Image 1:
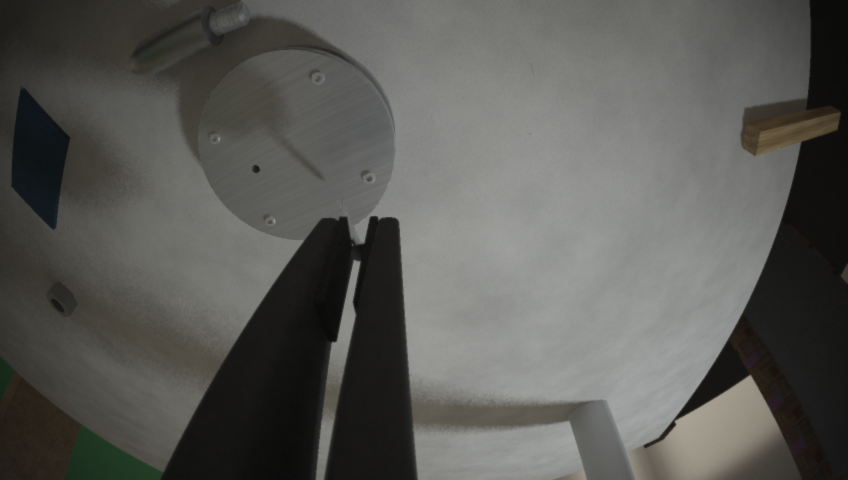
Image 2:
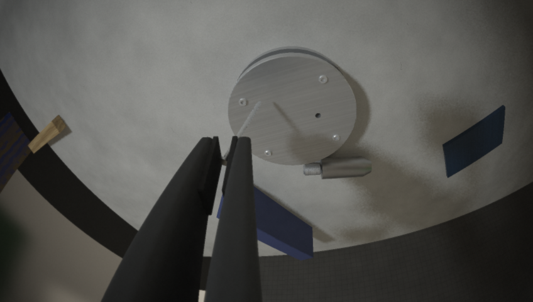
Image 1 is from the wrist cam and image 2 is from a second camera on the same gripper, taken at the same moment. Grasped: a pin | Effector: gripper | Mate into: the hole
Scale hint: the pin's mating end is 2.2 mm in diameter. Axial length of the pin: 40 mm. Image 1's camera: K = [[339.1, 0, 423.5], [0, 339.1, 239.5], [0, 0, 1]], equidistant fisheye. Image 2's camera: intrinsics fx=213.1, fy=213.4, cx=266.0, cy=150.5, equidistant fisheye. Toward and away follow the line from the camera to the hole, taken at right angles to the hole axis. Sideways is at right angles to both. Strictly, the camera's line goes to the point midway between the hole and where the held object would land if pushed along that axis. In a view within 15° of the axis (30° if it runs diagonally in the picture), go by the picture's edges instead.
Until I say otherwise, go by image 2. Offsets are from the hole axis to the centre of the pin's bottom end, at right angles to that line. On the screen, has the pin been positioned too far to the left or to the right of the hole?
It has been positioned too far to the left.

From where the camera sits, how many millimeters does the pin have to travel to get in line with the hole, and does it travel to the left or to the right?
30 mm, to the right

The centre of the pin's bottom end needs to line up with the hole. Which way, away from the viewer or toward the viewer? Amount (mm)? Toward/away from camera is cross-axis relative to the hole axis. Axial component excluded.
14 mm away

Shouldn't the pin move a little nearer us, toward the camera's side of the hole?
No

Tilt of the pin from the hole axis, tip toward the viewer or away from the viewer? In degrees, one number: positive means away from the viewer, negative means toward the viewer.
-8

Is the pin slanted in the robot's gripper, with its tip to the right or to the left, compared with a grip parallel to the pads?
right

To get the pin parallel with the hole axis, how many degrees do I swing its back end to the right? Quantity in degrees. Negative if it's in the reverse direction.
17

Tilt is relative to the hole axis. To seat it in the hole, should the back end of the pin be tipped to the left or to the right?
right
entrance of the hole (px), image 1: (255, 169)
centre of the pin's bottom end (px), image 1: (339, 198)
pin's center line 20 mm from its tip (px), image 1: (347, 220)
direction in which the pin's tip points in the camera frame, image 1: [-0.35, -0.43, 0.83]
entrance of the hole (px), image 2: (318, 115)
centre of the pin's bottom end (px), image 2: (261, 100)
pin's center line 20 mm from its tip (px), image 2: (244, 127)
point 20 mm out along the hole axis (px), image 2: (322, 138)
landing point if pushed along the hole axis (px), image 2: (262, 94)
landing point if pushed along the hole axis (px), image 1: (341, 189)
